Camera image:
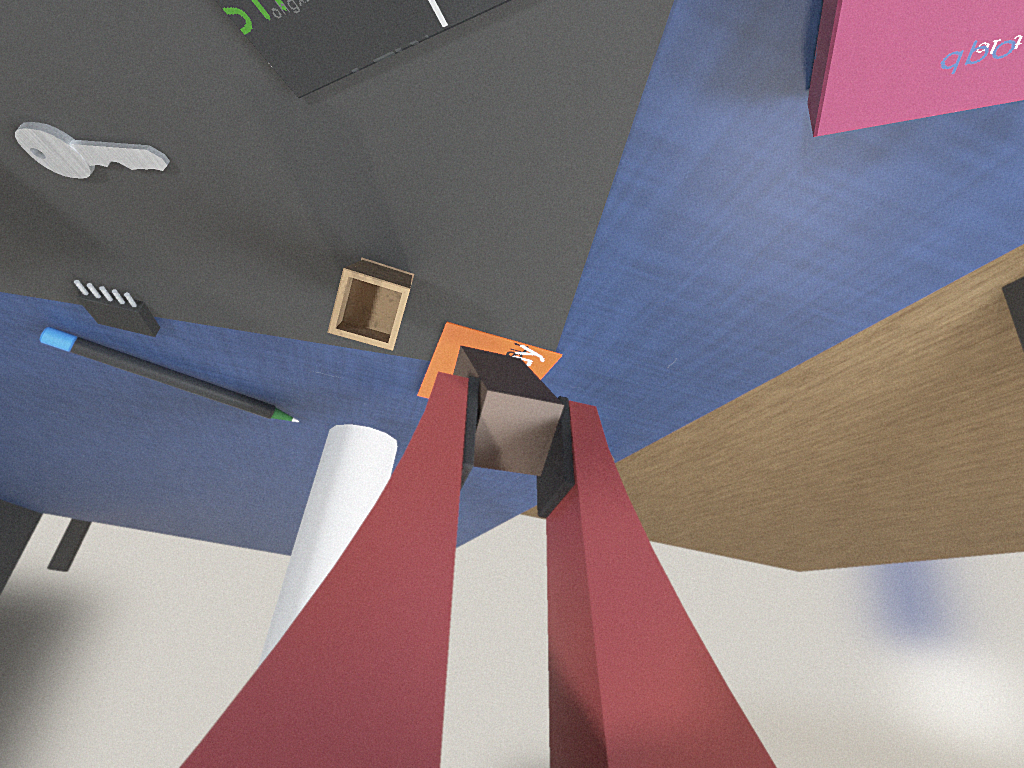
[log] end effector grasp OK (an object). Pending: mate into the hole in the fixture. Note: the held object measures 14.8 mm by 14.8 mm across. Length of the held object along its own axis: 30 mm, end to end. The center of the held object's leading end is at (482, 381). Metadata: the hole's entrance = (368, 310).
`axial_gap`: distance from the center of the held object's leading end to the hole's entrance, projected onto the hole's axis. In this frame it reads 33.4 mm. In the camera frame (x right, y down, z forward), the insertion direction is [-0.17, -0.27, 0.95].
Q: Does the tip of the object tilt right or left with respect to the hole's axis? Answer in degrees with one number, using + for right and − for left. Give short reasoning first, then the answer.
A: Tip at (482, 381)
30 mm back along its center line: (515, 434)
If it were straight, that would be at (502, 425)
The difference has a component of 12.6 px right
At about 5.44 px/mm, that's 12.6 / 5.44 = 2.3 mm
Its tail end leans asin(2.3 / 30) = 4° that way, so its tip points left
Answer: -4
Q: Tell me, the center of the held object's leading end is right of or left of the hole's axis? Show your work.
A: Tip at (482, 381), hole at (368, 310)
Gap along the axis ≈ 33.4 mm
Pushed straight in, it lands at (469, 351)
Its miss has a component of 98.6 px right
Scale that way ≈ 3.51 px/mm
Offset = 98.6 / 3.51 = 28.1 mm
Answer: right
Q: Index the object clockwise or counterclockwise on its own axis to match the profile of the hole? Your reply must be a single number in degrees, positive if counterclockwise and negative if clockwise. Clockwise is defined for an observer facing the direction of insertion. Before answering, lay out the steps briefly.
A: Across its tip, its midline runs from (452, 375) to (512, 387)
Matched to the hole, that would run from (453, 373) to (511, 388)
So it's rolled about 3° counterclockwise
Answer: -3
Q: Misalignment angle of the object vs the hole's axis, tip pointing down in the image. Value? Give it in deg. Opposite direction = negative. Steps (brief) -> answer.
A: Tip at (482, 381)
30 mm back along its center line: (515, 434)
If it were straight, that would be at (502, 425)
The difference has a component of 10.6 px down in the image
At about 5.16 px/mm, that's 10.6 / 5.16 = 2.1 mm
Its tail end leans asin(2.1 / 30) = 4° that way, so its tip points up in the image
Answer: -4
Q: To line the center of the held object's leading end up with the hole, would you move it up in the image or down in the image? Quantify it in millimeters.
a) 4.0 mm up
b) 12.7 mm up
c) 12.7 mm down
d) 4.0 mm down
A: b
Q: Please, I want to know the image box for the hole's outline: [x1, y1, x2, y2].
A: [335, 276, 402, 343]
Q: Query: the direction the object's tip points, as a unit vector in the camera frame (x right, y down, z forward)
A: [-0.24, -0.33, 0.91]
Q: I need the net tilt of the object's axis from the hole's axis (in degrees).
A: 6°
